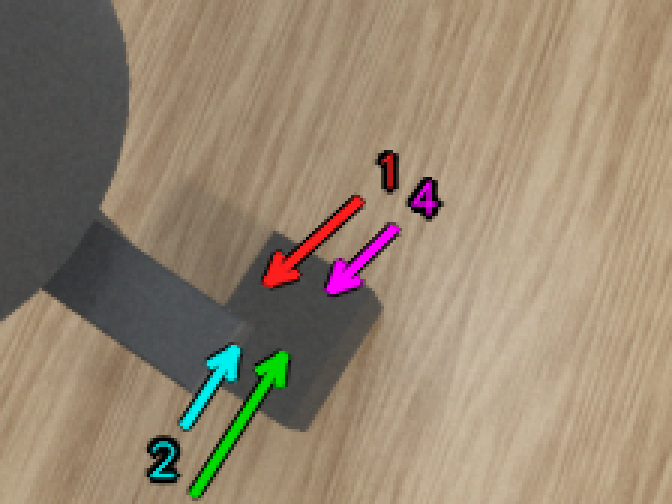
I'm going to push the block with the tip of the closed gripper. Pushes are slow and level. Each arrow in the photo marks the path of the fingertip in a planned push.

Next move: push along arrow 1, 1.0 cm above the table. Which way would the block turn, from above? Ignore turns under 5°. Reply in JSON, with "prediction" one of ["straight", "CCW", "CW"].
{"prediction": "CCW"}
